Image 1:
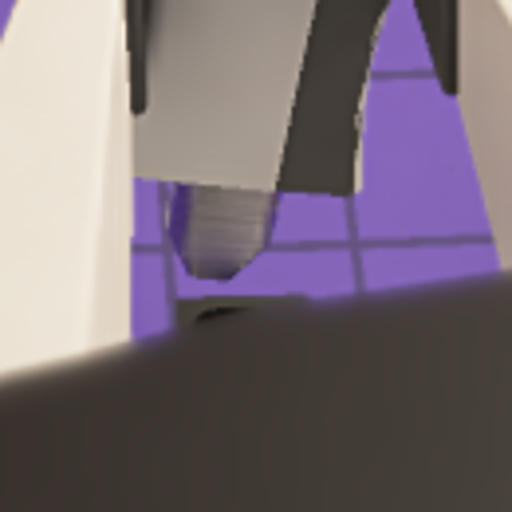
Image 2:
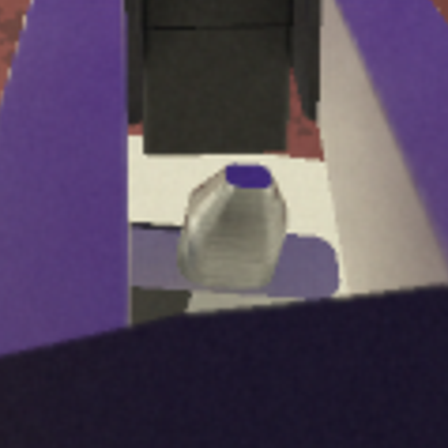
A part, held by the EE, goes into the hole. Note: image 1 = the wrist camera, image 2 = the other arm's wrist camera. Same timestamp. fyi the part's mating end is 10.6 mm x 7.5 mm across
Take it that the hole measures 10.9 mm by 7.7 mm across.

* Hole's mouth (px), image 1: [245, 334]
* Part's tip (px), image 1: [209, 269]
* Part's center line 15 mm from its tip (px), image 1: [234, 151]
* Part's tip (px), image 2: [248, 175]
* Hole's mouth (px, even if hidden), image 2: [213, 121]
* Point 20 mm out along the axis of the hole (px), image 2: [210, 269]
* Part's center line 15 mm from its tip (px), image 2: [223, 266]
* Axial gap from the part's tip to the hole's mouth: 8.6 mm
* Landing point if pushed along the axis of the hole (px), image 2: [250, 110]
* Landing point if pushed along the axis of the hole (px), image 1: [207, 323]

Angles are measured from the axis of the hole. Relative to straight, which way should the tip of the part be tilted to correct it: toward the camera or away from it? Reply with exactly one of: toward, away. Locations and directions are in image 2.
away

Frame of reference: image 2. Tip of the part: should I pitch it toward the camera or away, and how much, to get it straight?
Away, 8°

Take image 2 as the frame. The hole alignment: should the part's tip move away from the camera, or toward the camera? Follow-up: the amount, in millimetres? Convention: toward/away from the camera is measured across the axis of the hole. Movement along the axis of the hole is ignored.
2.0 mm toward

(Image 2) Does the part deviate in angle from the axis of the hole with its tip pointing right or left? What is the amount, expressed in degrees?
9 degrees right

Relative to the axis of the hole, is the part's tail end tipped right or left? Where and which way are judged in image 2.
Left
